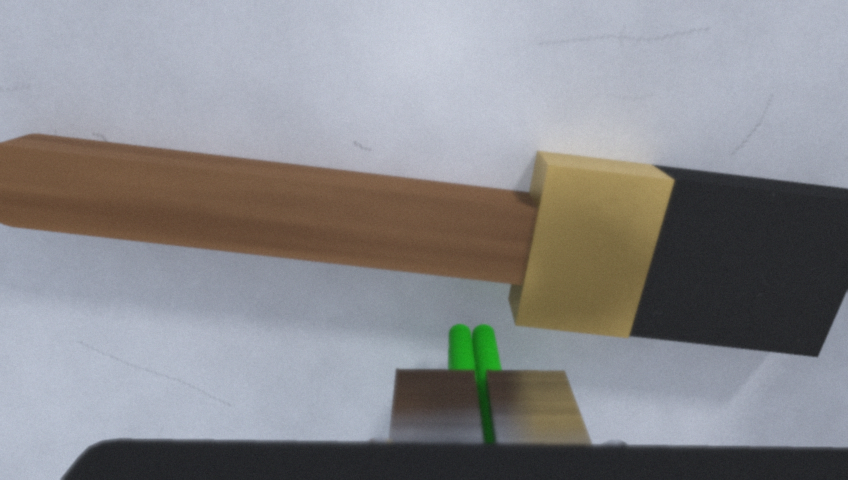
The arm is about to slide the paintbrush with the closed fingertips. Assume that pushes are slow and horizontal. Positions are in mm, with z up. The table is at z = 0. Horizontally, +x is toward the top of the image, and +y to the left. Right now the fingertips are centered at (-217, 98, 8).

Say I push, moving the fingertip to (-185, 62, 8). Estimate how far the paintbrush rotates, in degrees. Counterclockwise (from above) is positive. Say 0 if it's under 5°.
18

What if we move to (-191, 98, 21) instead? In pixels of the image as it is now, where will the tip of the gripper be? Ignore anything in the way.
(477, 292)
